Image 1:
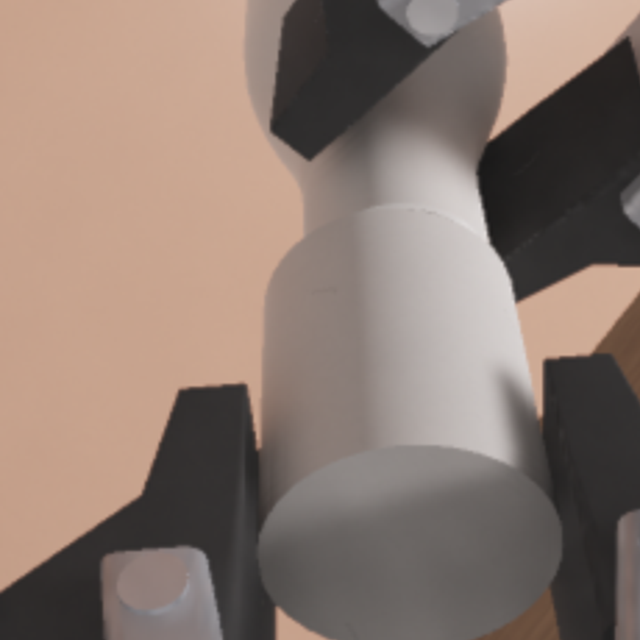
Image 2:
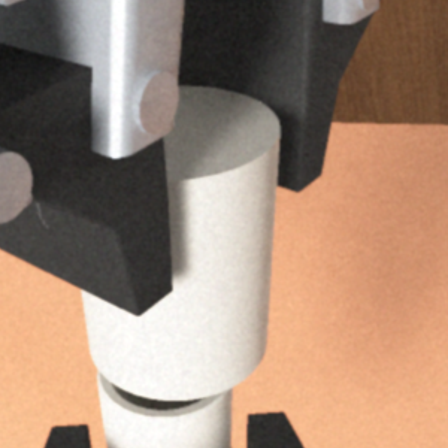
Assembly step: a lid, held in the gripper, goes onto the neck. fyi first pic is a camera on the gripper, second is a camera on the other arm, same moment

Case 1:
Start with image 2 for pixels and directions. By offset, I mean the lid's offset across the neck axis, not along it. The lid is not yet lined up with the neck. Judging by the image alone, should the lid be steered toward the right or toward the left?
Toward the left
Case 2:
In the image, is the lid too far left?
No
